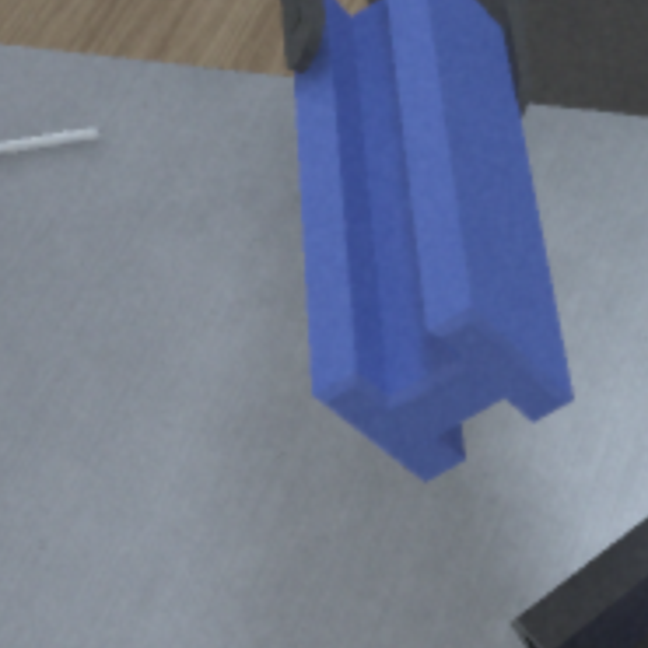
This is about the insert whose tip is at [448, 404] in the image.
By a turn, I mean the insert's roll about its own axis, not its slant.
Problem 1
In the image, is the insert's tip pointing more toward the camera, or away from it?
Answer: toward
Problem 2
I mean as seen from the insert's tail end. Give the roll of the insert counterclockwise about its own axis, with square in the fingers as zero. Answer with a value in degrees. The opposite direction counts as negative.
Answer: 31.3
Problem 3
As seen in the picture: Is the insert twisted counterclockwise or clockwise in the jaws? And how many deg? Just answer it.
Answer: clockwise, 31.3 degrees
